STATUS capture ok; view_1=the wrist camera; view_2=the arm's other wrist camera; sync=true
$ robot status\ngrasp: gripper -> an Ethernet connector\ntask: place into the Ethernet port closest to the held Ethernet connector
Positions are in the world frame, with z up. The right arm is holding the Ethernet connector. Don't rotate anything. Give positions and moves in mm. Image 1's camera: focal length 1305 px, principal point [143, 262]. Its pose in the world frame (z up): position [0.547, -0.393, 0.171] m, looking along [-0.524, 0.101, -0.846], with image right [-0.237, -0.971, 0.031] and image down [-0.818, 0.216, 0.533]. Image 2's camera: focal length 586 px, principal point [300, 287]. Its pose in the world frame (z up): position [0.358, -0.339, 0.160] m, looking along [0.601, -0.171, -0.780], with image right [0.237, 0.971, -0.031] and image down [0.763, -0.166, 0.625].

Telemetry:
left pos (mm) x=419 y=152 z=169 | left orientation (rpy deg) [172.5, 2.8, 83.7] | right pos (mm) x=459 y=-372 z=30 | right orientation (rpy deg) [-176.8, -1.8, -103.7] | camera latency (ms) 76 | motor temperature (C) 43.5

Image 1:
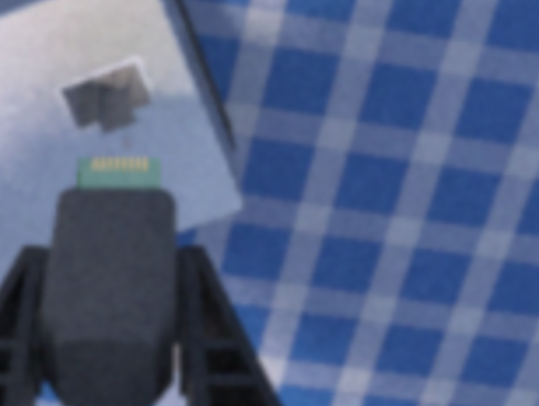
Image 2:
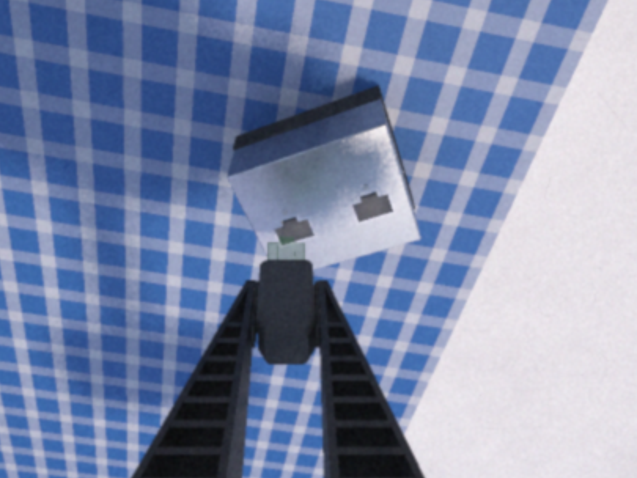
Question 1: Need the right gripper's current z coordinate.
30 mm
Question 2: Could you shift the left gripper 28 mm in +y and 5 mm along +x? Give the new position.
x=424 y=180 z=169
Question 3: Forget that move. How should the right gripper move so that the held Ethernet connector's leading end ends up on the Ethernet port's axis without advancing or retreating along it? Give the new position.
x=464 y=-371 z=30
